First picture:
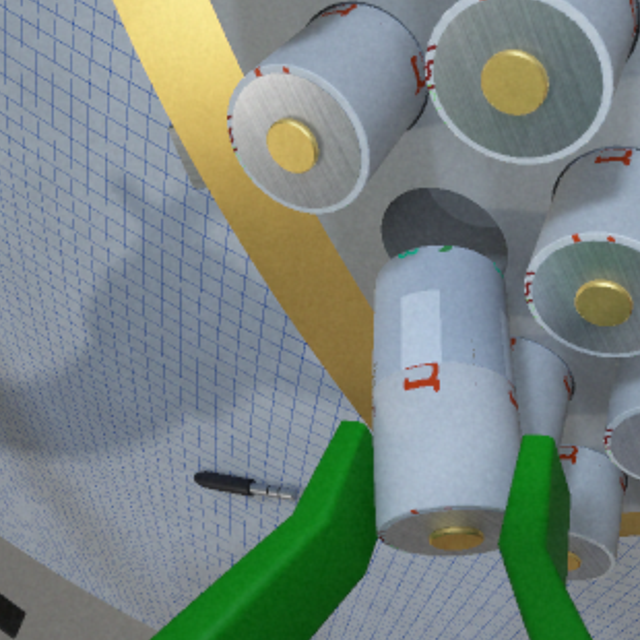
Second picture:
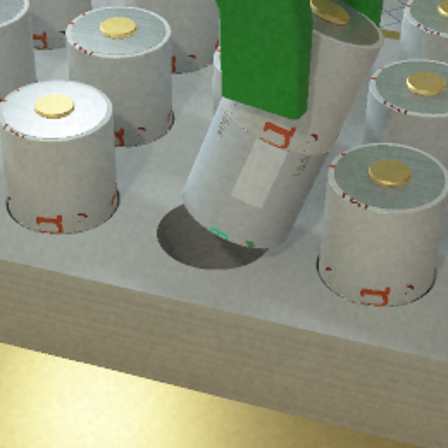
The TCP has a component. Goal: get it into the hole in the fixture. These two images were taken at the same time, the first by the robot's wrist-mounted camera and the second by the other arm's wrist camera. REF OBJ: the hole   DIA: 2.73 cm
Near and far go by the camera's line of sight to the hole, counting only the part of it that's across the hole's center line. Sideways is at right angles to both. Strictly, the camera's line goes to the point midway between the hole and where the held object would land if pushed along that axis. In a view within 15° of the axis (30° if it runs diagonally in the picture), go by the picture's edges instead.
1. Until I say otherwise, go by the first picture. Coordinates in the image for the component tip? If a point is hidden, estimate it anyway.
(440, 286)
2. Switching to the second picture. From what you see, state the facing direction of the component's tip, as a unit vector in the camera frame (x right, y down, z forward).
[-0.36, 0.72, 0.59]
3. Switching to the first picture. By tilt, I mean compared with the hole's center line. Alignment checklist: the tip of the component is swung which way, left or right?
left
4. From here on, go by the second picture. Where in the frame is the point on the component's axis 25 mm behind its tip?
(278, 120)
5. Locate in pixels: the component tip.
(235, 214)
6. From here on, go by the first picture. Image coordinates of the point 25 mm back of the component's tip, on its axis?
(444, 400)
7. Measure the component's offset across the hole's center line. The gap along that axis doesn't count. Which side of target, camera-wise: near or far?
Far.
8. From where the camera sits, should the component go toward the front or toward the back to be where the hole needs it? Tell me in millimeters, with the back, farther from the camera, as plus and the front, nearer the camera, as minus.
-3.8 mm
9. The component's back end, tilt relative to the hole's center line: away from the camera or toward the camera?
away
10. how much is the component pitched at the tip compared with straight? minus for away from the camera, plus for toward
+4°
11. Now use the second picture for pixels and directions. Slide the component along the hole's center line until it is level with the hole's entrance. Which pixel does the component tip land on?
(234, 238)
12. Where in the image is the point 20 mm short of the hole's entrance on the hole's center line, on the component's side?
(216, 160)
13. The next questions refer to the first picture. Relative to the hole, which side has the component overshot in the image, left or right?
Right
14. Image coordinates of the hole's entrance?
(443, 245)
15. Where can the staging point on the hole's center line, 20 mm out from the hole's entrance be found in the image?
(410, 313)
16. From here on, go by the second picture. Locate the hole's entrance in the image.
(215, 233)
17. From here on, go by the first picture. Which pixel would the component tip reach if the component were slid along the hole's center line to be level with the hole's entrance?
(450, 264)
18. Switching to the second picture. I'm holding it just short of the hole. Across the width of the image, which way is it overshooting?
To the right.
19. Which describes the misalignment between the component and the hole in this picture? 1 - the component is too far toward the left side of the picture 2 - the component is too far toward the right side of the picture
2
